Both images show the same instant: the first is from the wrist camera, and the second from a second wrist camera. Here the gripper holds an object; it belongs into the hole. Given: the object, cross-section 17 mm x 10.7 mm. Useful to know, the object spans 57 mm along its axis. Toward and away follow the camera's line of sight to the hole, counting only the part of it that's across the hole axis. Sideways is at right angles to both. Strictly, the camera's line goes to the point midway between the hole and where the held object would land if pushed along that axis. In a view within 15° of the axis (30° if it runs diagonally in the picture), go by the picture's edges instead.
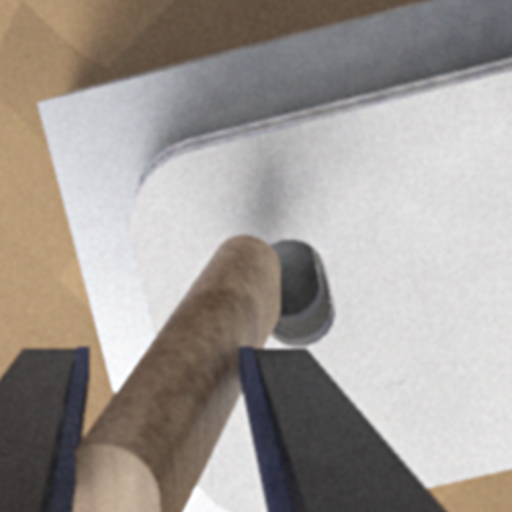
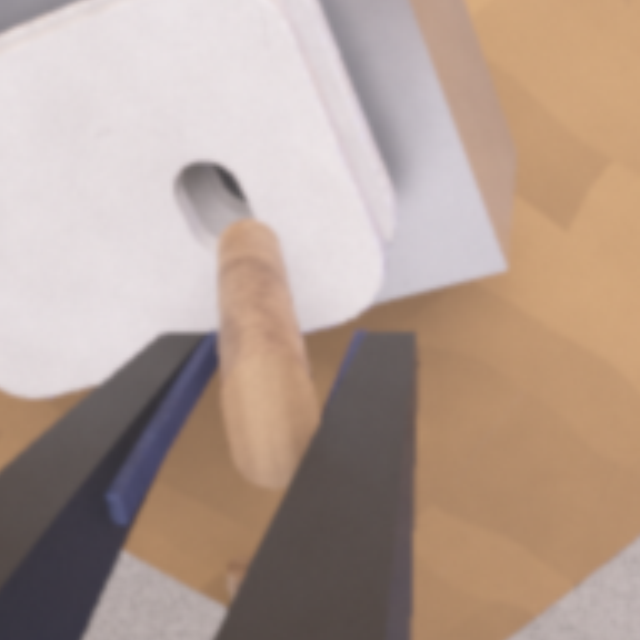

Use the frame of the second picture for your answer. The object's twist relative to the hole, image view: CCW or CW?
CW
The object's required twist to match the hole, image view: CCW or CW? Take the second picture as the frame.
CCW
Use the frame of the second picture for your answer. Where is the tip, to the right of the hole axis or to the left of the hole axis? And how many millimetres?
Right, 10 mm
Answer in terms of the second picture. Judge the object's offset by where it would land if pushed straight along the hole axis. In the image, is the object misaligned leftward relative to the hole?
No
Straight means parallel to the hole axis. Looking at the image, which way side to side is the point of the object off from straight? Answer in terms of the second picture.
Left
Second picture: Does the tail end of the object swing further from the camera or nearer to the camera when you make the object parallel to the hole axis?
Further
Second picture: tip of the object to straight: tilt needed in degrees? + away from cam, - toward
-20°
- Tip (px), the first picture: (246, 285)
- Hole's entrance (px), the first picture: (294, 293)
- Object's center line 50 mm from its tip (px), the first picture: (137, 472)
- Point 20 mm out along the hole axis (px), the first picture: (309, 326)
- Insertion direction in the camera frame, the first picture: [0.03, -0.11, 0.99]
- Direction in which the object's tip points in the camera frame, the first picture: [0.33, -0.30, 0.89]
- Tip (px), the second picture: (251, 269)
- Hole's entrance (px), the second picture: (215, 209)
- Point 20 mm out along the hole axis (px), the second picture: (182, 271)
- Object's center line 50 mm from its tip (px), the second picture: (268, 396)
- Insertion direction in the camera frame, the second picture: [-0.02, -0.54, 0.84]
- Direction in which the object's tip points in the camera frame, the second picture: [-0.32, -0.32, 0.89]
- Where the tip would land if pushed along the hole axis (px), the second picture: (269, 230)
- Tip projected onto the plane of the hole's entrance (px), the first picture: (241, 267)
